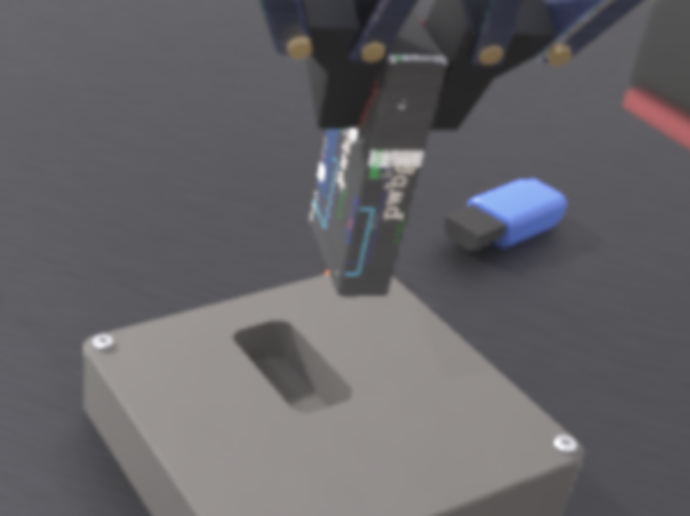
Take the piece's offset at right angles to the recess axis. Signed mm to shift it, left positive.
10.5 mm
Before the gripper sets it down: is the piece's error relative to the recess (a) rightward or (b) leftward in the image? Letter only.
a
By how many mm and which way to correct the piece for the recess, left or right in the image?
10.5 mm left
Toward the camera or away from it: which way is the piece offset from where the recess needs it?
Toward
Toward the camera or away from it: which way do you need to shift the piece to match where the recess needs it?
Away
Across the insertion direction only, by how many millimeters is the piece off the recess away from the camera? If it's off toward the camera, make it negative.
-9.9 mm
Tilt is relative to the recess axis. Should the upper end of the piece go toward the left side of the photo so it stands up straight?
Yes
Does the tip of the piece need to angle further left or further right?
Further right
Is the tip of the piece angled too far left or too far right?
Too far left
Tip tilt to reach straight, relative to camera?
2° toward the camera.
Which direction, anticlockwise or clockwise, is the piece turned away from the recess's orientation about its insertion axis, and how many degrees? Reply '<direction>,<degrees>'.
clockwise,20
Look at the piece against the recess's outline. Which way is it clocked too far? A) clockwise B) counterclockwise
A
